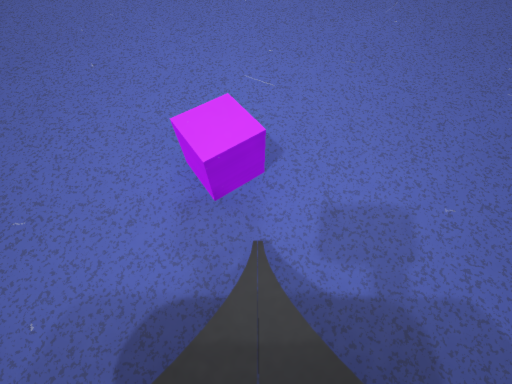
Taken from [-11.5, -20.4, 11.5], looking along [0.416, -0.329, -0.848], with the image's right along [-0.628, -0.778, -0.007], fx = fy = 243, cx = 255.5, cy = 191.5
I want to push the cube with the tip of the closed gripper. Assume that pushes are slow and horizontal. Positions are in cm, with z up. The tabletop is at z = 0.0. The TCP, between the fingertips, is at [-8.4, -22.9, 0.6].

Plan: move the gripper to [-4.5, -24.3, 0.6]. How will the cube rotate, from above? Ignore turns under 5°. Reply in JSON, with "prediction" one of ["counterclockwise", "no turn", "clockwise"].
{"prediction": "no turn"}
